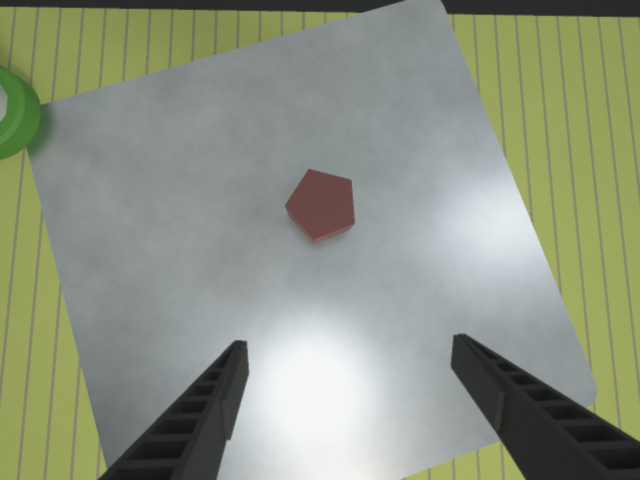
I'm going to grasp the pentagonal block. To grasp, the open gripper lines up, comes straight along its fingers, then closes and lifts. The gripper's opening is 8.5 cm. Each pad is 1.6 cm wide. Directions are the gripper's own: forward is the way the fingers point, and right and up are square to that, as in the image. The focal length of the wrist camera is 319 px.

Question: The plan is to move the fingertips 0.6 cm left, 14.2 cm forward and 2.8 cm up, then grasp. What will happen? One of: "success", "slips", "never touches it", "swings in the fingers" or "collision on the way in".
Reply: slips
